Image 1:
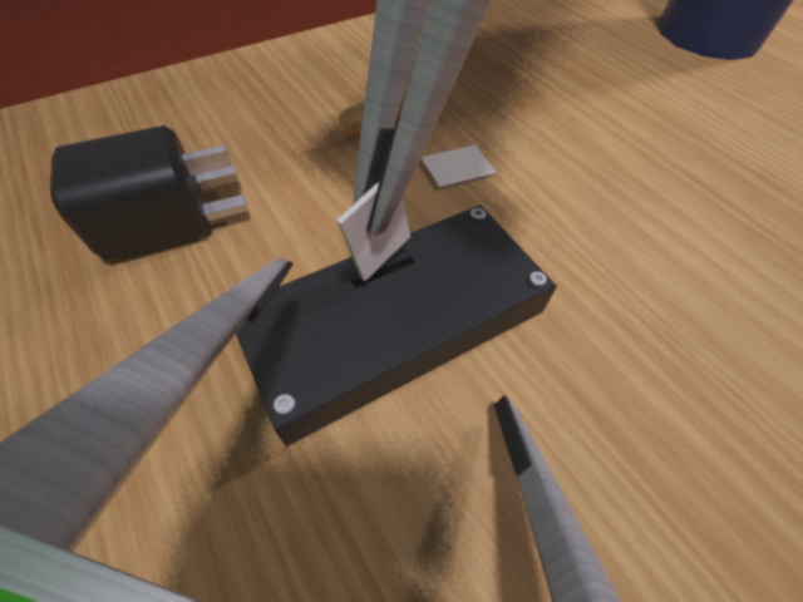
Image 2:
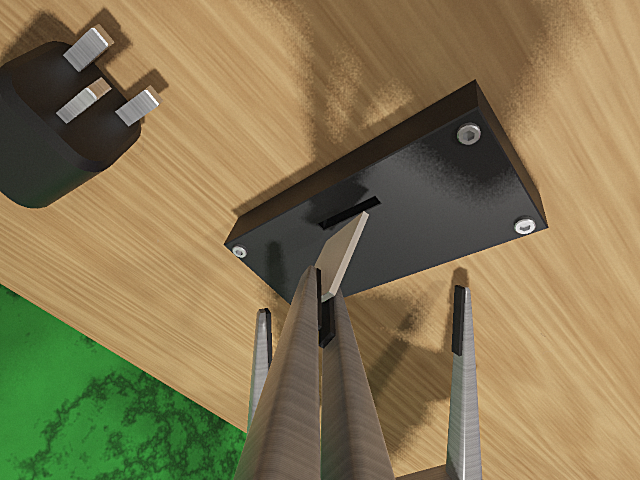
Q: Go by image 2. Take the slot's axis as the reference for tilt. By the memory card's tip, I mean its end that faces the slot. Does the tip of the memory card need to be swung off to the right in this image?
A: No.

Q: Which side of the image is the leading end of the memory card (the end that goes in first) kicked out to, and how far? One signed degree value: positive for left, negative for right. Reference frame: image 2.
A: -7°

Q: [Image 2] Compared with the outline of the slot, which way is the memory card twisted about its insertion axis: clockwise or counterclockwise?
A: It's twisted counterclockwise.

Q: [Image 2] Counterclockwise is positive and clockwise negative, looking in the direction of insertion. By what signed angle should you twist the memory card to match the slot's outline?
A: -17°

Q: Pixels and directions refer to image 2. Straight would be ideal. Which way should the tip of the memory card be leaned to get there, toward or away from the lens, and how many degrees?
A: Away from the lens, 8°

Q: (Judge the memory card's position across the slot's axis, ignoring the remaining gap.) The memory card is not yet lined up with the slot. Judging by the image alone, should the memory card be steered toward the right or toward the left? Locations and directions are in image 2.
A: Toward the left

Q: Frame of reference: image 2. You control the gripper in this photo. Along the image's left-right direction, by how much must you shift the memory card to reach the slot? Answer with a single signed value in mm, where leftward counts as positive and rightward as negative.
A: +1 mm
